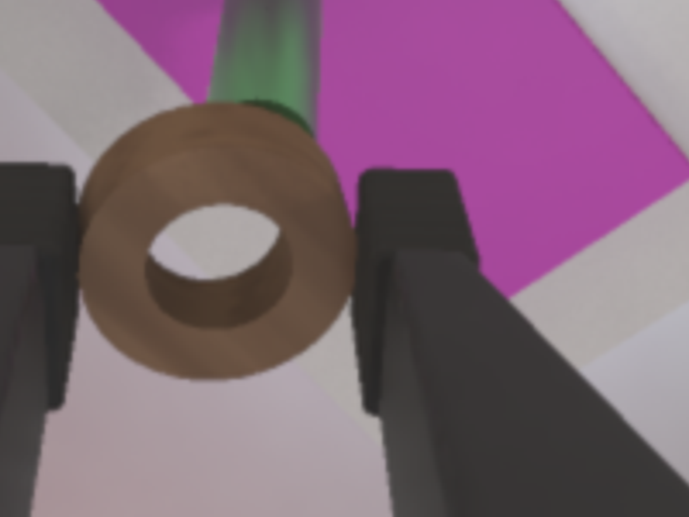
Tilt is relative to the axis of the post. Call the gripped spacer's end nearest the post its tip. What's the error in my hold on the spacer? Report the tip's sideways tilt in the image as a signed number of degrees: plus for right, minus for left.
-9°
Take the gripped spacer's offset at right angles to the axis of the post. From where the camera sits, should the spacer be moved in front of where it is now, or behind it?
in front
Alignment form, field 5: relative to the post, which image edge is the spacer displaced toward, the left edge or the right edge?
Left edge
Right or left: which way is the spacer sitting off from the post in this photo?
left
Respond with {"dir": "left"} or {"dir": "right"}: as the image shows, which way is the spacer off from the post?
{"dir": "left"}
